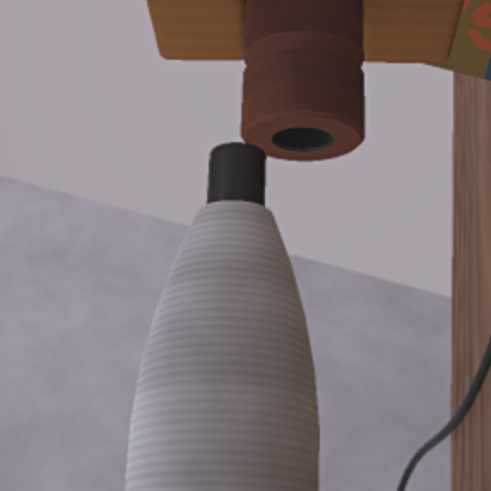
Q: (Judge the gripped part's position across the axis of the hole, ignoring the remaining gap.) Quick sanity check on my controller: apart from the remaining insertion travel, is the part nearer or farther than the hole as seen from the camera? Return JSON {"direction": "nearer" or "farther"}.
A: {"direction": "nearer"}
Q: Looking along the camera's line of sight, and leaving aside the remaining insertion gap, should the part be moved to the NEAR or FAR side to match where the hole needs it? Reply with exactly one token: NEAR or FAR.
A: FAR
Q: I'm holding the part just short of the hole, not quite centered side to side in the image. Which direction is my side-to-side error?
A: Leftward.
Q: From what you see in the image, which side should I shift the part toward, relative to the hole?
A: The right
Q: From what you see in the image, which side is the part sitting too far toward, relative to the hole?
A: The left
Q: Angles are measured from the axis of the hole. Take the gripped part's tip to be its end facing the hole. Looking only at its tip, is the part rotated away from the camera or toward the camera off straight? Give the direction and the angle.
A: Away from the camera, 2°
